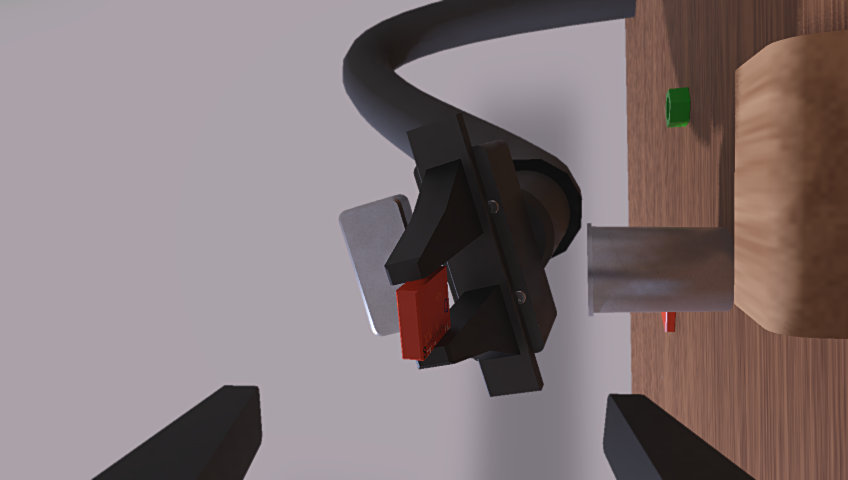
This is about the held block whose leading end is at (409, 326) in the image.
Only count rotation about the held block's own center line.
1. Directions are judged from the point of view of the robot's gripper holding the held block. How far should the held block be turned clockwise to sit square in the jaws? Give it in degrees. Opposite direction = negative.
+14
